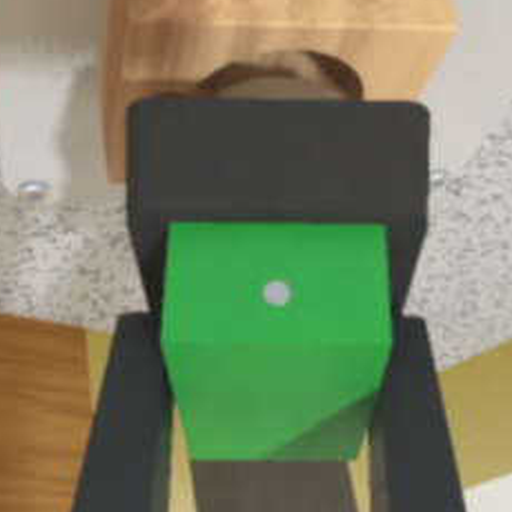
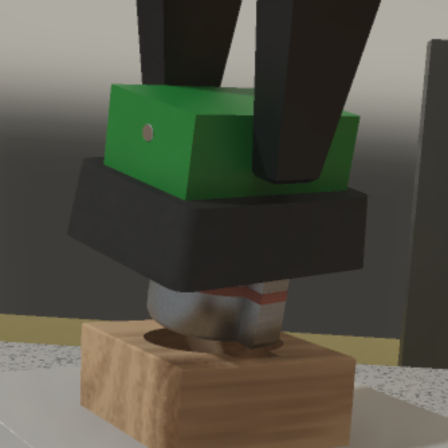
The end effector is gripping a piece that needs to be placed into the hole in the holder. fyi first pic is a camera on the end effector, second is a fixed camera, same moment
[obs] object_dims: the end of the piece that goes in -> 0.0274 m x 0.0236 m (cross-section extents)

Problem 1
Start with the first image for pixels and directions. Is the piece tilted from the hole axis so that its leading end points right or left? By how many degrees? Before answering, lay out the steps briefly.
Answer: Leading end at (277, 131)
30 mm back along its center line: (275, 331)
If it were straight, that would be at (321, 332)
The difference has a component of 44.1 px left
At about 8.27 px/mm, that's 44.1 / 8.27 = 5.3 mm
Its tail end leans asin(5.3 / 30) = 10° that way, so its leading end points right
Final answer: right, 10 deg
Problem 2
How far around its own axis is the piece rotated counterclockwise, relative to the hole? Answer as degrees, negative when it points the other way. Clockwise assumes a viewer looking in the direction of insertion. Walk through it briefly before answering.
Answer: Across its leading end, its midline runs from (181, 129) to (372, 132)
Matched to the hole, that would run from (182, 116) to (368, 144)
So it's rolled about 13° counterclockwise
Final answer: 13
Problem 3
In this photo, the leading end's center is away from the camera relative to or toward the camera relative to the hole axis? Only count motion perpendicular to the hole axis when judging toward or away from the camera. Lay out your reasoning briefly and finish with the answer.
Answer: The first image: leading end at (277, 131), hole at (272, 112)
The second image: leading end at (209, 318), hole at (213, 339)
Let g be the gap along the axis, d the offset away from the first image's camera, and s the offset to the right in the first image
s ≈ 0.1 mm
In the first image it looks 2.6 mm out along the axis: 0.82 g + 0.57 d = 2.6
In the second image it looks -1.0 mm across the axis (right is positive): 0.65 d - 0.76 s = -1.0
Solving: g = 4.2 mm, d = -1.4 mm
Final answer: toward
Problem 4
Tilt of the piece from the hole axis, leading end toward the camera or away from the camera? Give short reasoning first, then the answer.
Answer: If it were straight, the piece would be seen about 56° from end-on
It's seen about 52° from end-on
Its tail end leans 56 - 52 = 4° toward the camera, so its leading end points away from the camera
Final answer: away
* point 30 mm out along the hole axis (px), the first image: (314, 306)
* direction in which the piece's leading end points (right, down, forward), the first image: [0.01, -0.87, 0.49]
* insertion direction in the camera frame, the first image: [-0.18, -0.88, 0.44]
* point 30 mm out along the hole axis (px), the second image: (221, 176)
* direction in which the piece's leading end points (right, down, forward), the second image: [-0.16, 0.90, 0.40]
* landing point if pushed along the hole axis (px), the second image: (208, 339)
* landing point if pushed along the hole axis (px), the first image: (271, 106)
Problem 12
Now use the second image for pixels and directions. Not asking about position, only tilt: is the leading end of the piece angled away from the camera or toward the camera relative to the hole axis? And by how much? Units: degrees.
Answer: away, 10 deg
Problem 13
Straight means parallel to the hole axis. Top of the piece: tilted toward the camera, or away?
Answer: Toward
